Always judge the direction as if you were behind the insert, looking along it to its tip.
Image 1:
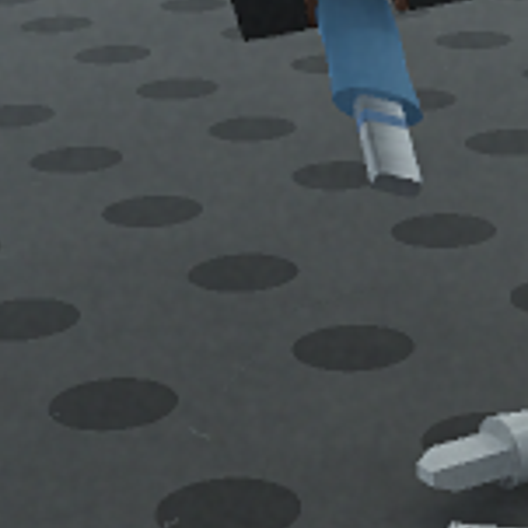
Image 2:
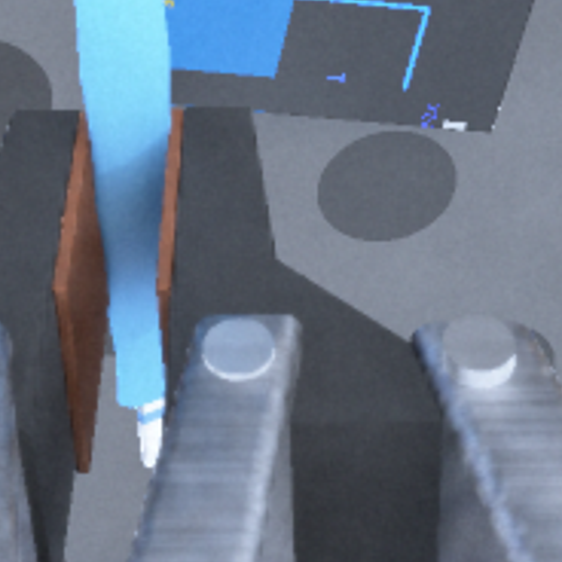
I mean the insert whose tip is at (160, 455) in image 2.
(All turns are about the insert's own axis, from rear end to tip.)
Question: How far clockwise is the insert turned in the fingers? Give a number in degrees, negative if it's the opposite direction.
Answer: -26
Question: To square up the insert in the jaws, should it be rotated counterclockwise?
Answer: No
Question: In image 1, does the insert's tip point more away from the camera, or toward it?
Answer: Toward
